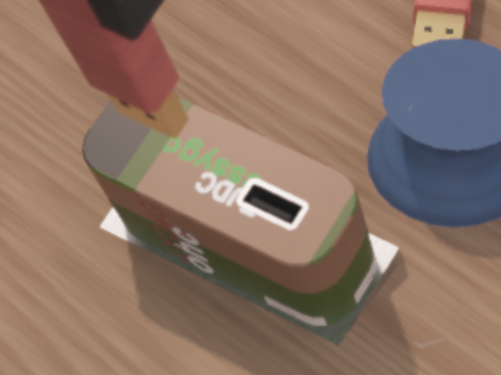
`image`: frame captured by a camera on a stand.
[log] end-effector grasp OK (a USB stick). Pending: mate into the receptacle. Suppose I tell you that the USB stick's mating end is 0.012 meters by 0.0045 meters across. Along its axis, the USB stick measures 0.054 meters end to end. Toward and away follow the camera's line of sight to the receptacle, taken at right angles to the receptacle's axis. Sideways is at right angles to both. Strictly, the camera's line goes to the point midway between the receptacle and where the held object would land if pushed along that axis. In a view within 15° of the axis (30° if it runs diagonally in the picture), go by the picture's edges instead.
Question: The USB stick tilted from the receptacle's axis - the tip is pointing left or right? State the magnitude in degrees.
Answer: 1° right
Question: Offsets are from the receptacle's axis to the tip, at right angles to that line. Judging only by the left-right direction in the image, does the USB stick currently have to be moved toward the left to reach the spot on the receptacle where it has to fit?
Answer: No
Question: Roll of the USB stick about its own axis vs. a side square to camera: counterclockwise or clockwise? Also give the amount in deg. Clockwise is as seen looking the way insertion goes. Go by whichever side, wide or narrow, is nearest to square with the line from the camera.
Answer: 32° counterclockwise
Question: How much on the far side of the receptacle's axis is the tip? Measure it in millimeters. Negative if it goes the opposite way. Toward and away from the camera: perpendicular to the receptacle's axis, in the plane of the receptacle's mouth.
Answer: -8.8
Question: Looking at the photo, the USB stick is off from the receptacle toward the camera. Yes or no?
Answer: Yes
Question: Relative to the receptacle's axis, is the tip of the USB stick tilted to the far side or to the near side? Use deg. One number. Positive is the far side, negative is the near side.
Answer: +1
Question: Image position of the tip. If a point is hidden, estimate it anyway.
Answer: (153, 115)
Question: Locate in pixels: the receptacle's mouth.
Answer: (272, 203)
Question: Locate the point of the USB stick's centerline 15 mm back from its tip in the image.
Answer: (128, 70)
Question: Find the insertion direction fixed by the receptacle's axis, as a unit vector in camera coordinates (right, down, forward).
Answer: [0.10, 0.37, 0.92]
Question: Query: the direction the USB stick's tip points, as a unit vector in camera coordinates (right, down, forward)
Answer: [0.11, 0.34, 0.93]
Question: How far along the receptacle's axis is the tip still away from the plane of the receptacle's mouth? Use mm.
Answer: 59.4 mm
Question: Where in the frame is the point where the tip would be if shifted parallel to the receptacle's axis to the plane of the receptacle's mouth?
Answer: (227, 264)
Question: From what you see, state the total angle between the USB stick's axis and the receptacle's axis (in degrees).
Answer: 2
